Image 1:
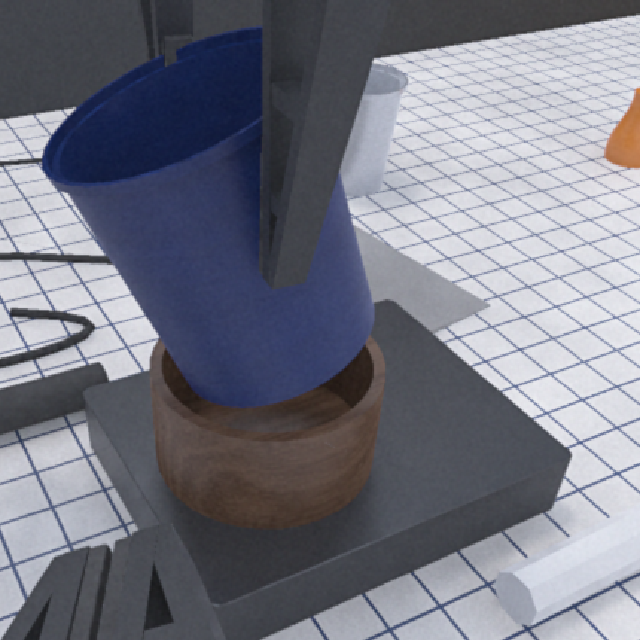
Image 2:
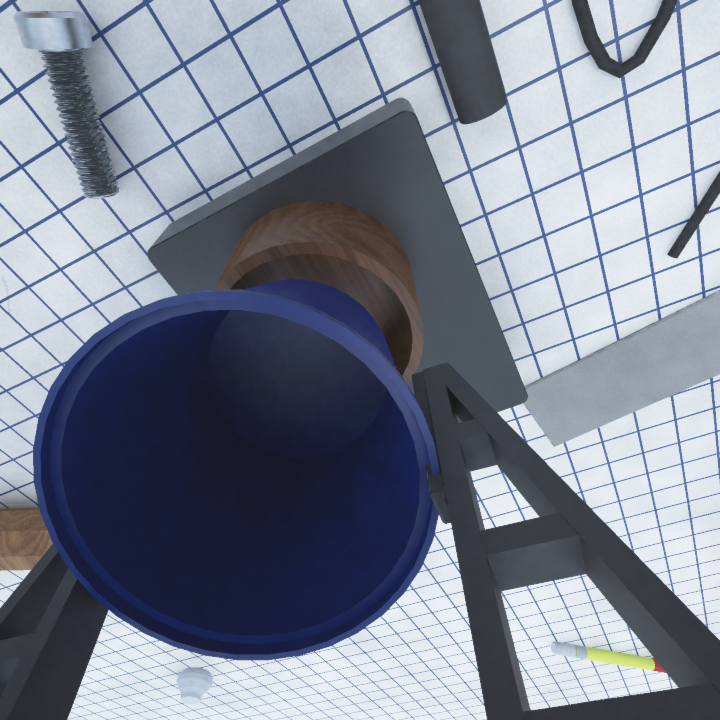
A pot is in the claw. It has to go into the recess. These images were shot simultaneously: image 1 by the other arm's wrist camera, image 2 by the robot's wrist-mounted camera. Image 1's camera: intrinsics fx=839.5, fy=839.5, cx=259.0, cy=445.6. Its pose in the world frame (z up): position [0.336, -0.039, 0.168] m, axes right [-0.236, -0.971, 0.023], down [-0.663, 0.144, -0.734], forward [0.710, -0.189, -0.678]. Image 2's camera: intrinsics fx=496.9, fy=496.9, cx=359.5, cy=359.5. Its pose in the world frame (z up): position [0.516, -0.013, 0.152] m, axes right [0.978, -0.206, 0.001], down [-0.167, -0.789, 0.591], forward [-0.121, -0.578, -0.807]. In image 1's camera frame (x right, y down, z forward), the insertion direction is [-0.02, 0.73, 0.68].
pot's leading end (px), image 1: [276, 335]
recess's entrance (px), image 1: [267, 361]
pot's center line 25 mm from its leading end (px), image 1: [236, 243]
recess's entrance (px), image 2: [314, 345]
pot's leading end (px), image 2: [298, 373]
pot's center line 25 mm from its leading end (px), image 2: [279, 410]
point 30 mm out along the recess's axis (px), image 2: [303, 427]
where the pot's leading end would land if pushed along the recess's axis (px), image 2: [302, 349]
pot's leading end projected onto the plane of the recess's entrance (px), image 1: [274, 370]
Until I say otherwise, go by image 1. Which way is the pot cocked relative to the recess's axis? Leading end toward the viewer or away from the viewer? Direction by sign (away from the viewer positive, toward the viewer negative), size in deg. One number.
3.1
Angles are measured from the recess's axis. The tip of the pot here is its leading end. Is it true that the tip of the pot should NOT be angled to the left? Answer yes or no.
no
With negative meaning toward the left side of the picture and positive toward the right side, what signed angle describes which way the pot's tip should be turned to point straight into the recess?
-21.1°
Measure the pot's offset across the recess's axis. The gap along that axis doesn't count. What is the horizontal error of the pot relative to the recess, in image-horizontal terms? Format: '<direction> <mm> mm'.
right 2 mm
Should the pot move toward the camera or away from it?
away
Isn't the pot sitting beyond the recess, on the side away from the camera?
No
